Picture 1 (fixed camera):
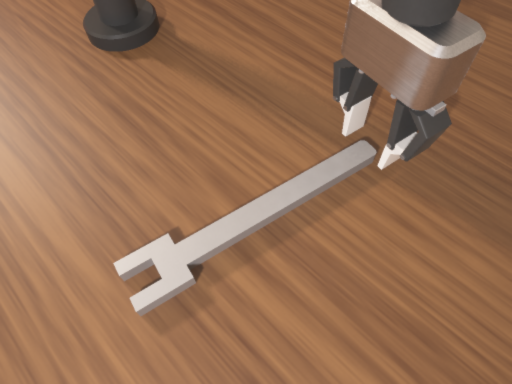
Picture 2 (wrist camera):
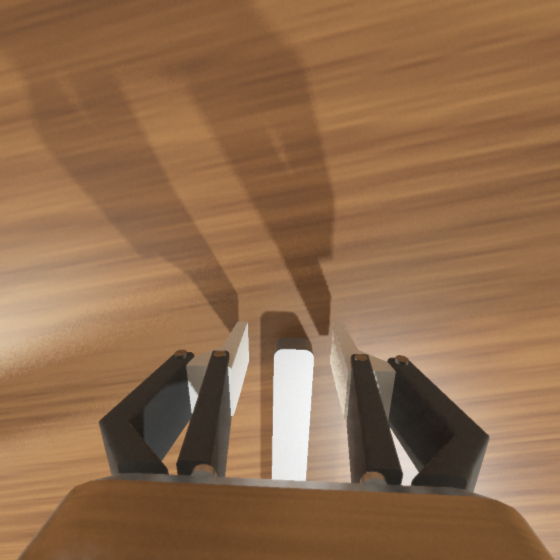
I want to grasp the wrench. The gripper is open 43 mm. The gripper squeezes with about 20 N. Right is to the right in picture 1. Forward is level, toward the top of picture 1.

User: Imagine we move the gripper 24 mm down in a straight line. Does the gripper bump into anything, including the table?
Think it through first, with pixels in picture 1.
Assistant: Path of the gripper's tip: [370, 145] to [364, 161]
Height above the table: 9 mm to -15 mm
After 10 mm, a finger hits the table at [361, 132].
Answer: Yes.
